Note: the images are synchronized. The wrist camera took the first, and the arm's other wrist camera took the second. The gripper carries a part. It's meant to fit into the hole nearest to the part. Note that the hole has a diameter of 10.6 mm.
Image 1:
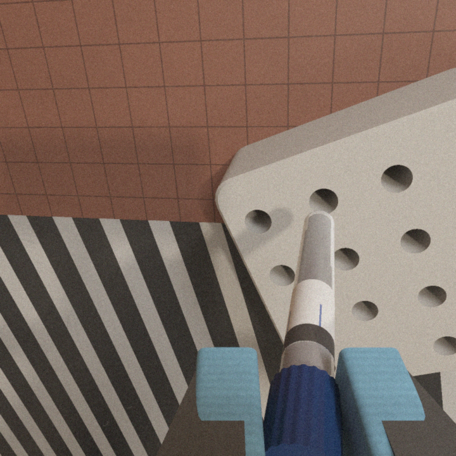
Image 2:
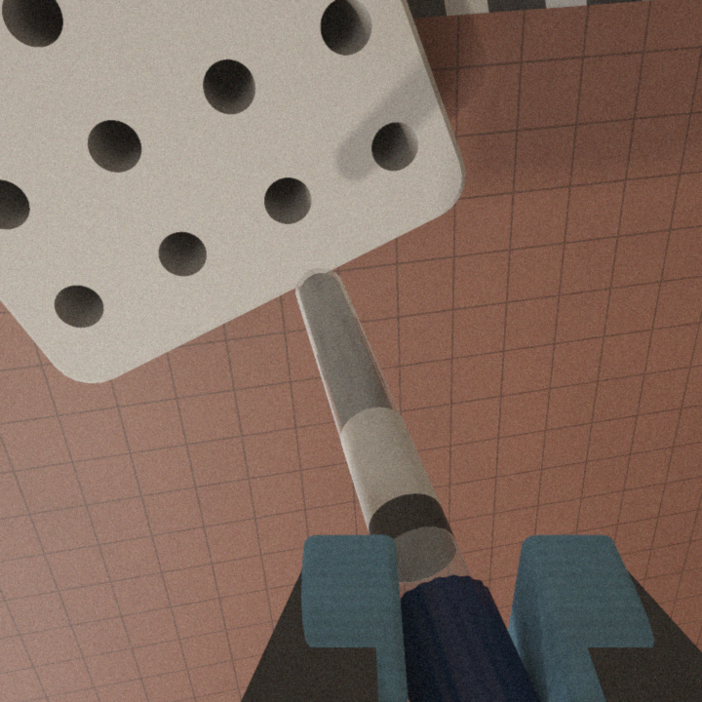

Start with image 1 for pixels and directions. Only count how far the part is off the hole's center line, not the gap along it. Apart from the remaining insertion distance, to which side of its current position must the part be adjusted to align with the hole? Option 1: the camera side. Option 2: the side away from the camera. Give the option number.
2
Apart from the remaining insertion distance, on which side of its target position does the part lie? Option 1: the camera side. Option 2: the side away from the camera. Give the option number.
1
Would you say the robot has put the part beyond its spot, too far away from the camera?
No
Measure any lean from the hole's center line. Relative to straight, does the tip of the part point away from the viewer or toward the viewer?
away
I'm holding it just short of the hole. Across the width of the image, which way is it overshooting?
To the left.
